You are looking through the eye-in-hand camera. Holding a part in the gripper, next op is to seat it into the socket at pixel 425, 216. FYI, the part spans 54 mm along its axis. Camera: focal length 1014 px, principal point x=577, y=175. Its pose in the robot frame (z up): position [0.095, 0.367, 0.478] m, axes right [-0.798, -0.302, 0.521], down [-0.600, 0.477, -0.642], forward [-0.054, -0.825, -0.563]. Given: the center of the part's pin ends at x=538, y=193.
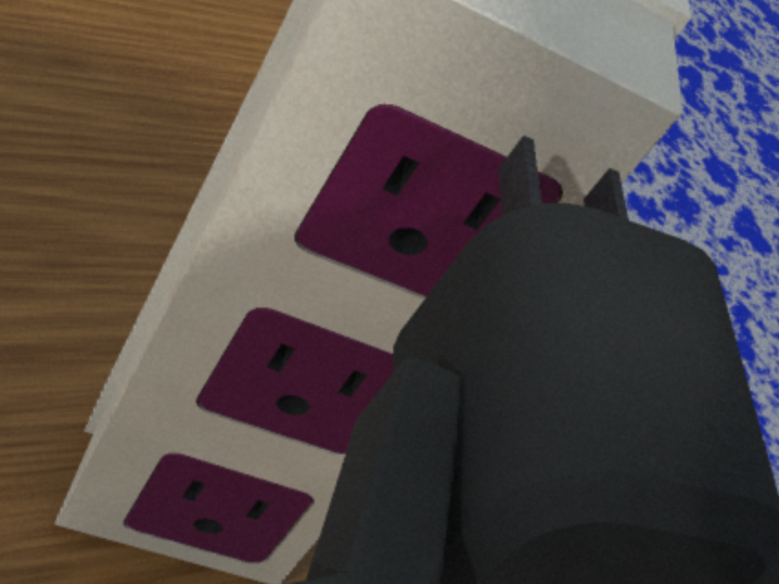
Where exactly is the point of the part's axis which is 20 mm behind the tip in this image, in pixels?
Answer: x=553, y=316
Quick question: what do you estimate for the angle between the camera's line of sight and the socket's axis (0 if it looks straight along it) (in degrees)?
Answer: 44°
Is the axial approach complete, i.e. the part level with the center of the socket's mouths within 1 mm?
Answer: No
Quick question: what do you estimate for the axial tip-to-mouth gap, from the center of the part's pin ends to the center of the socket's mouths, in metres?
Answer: 0.0078 m
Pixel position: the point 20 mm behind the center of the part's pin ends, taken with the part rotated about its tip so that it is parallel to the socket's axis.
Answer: x=531, y=309
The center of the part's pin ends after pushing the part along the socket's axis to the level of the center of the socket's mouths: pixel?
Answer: x=540, y=154
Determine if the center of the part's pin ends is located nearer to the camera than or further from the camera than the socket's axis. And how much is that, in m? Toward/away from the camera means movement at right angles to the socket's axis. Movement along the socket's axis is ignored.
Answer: Nearer, 0.0141 m
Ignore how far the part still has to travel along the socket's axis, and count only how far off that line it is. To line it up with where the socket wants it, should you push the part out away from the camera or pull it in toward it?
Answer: Push out
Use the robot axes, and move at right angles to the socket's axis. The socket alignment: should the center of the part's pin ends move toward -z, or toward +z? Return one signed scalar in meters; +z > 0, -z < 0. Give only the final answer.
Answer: -0.0187
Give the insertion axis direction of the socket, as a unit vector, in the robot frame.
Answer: [0.34, -0.94, 0.00]
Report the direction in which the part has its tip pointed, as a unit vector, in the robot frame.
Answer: [0.47, -0.88, -0.01]
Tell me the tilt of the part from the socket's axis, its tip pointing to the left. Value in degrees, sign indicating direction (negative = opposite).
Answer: +8
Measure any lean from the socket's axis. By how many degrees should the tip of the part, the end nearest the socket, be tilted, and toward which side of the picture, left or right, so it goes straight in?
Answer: 8° to the right
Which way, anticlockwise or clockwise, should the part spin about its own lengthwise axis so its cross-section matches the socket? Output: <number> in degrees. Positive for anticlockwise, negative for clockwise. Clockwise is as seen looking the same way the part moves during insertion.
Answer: 0
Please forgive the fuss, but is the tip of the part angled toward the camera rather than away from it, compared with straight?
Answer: Yes
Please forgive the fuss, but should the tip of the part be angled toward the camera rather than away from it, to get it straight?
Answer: No
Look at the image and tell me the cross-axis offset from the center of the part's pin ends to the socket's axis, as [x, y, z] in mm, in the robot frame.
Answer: [7.8, 2.8, -18.7]
